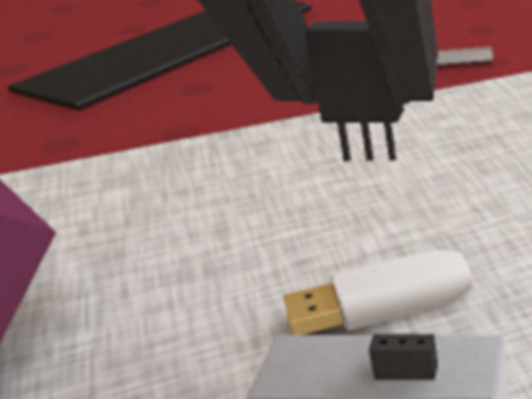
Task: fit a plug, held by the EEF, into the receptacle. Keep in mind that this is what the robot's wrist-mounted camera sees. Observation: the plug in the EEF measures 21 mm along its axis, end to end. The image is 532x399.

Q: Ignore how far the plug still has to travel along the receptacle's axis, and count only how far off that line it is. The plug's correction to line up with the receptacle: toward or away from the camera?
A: Away
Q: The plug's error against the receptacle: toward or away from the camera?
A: Toward
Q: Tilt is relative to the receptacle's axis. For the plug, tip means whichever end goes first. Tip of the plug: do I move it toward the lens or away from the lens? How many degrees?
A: Away from the lens, 4°
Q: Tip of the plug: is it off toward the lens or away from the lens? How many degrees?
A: Toward the lens, 4°
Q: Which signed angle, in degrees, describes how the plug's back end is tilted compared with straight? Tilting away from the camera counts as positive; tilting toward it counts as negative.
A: +4°
